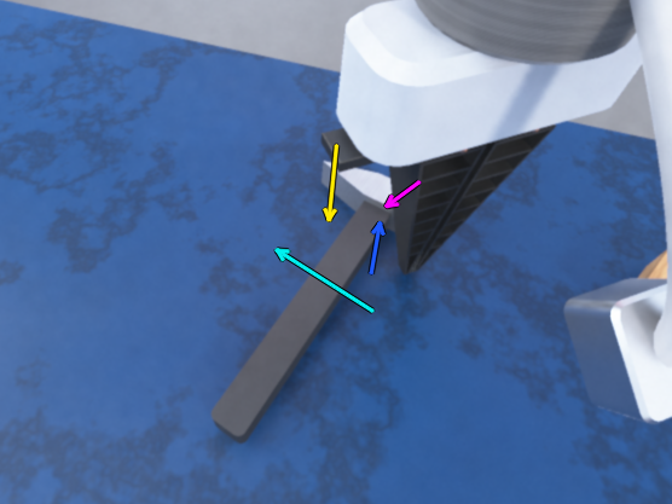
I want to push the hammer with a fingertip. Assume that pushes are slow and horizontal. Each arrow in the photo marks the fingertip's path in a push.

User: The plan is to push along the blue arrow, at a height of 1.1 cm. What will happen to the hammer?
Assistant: It slides, and turns clockwise by about 15° (seen from above).
